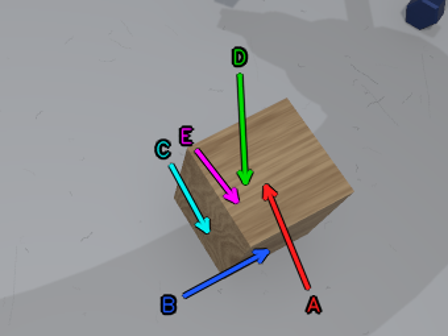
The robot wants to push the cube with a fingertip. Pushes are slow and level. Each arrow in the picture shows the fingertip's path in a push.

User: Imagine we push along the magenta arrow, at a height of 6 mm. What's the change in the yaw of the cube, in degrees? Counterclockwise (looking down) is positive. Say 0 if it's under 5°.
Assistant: 0
